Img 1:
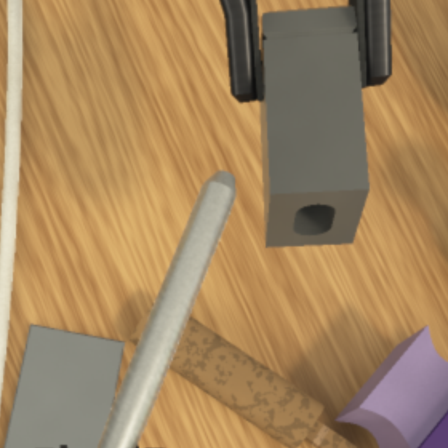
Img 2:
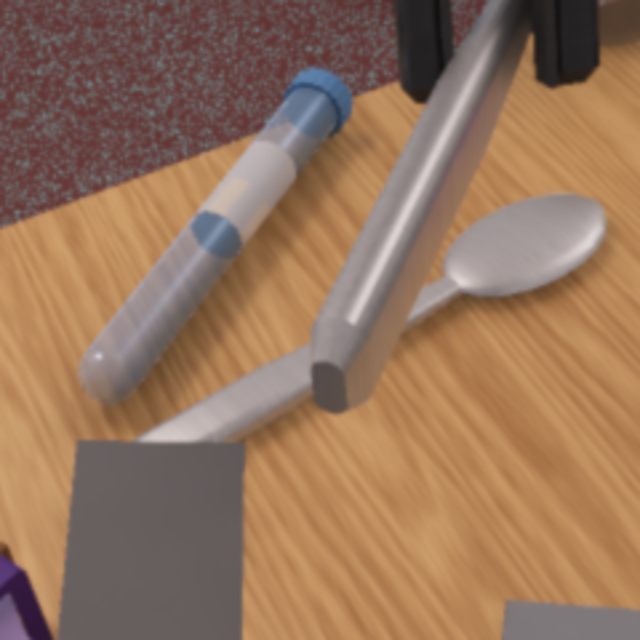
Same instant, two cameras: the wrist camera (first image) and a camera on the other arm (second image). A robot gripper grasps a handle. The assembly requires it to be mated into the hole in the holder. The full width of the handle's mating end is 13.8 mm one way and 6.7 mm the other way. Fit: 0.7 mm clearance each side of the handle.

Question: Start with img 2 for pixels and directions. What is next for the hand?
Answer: Tilt the handle's rear end 21 degrees to the left, pivoting on its leading end. Twist it 8 degrees anticlockwise, as seen from its rear end. Shift the handle 19 mm to the left and 22 mm away from the viewer. Then guide it straight in.
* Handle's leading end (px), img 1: [223, 181]
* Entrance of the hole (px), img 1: [313, 220]
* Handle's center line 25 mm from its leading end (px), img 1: [177, 296]
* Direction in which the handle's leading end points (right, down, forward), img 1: [0.37, -0.90, 0.22]
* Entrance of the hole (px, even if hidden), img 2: [163, 509]
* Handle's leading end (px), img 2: [329, 388]
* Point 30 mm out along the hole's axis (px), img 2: [173, 329]
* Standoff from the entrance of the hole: 1 mm
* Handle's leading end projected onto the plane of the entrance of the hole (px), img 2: [329, 395]
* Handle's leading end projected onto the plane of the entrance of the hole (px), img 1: [223, 176]

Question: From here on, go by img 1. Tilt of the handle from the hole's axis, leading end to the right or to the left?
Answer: Right

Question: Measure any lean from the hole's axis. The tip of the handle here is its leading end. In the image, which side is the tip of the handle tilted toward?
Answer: Right
